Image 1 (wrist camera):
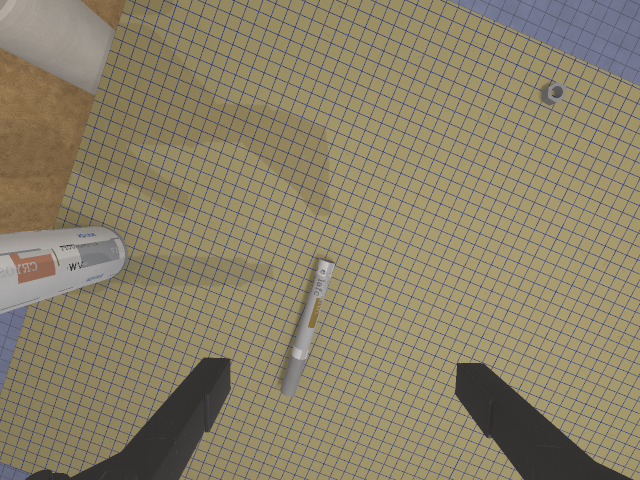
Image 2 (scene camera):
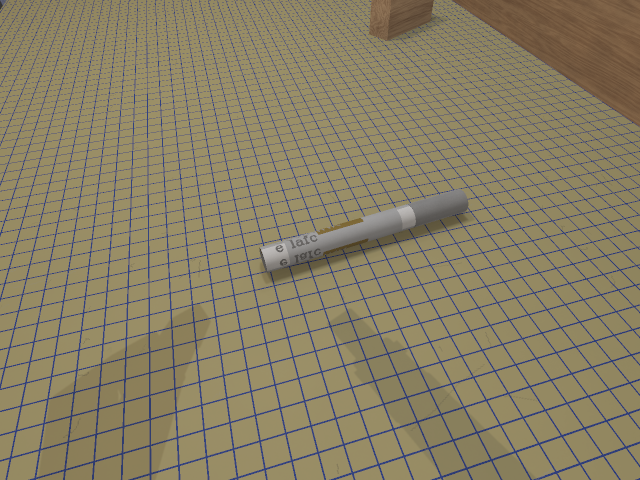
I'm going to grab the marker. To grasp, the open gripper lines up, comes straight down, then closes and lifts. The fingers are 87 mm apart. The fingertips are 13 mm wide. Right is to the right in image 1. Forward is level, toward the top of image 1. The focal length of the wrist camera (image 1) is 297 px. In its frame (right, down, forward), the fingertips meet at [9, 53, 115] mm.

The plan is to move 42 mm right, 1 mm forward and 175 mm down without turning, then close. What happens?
A finger hits the marker on the way in.
